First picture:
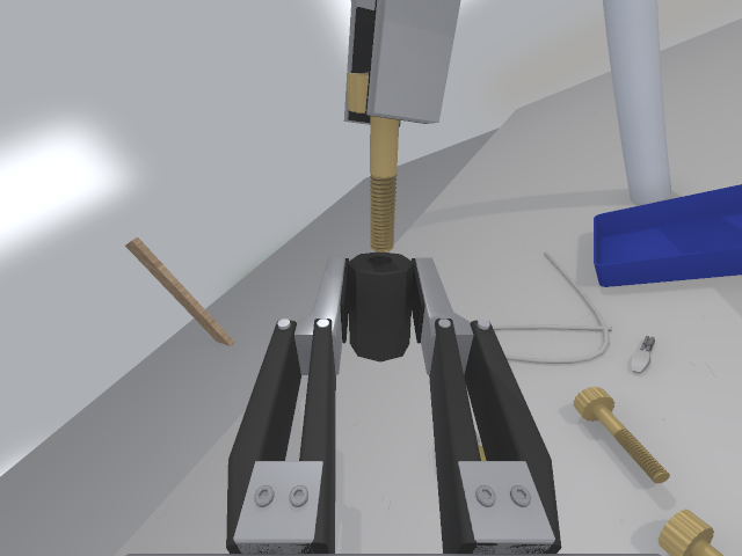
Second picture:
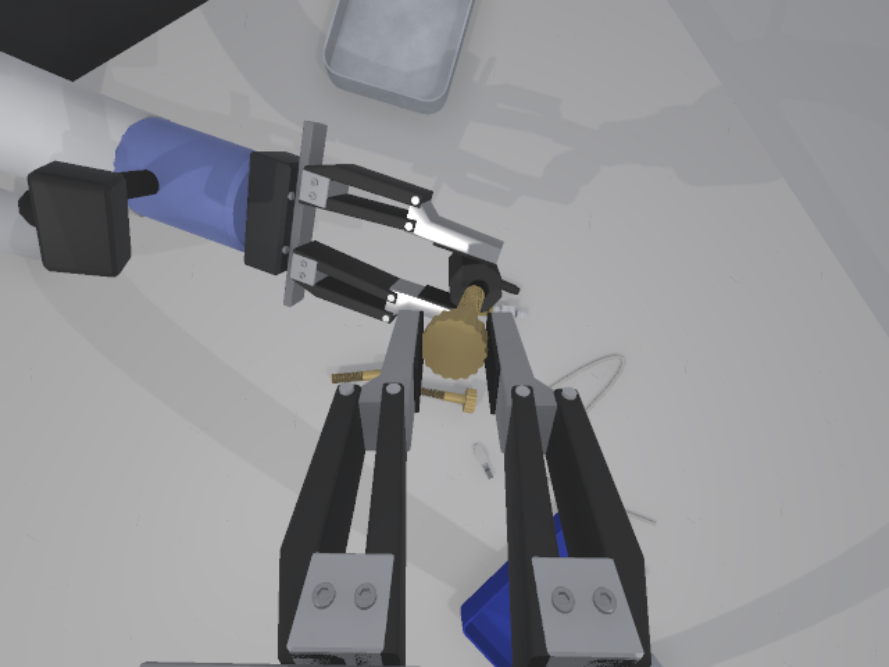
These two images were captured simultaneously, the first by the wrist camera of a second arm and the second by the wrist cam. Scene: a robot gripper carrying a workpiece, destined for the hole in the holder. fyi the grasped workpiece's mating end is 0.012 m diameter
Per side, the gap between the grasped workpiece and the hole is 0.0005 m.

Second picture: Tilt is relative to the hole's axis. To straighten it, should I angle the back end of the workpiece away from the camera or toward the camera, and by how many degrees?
Away from the camera, 5 degrees
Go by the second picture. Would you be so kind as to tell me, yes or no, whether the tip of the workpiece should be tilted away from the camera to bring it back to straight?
No
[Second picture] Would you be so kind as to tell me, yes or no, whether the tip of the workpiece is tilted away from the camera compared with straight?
Yes
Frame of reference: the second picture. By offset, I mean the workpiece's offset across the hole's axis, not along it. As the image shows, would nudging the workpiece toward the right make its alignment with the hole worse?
No
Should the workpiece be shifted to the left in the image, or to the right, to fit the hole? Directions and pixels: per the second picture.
It should be shifted to the right.
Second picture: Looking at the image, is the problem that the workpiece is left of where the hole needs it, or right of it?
It's left of it.
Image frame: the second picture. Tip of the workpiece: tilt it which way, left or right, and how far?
10° to the left
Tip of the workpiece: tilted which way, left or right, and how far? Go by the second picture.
10° to the right
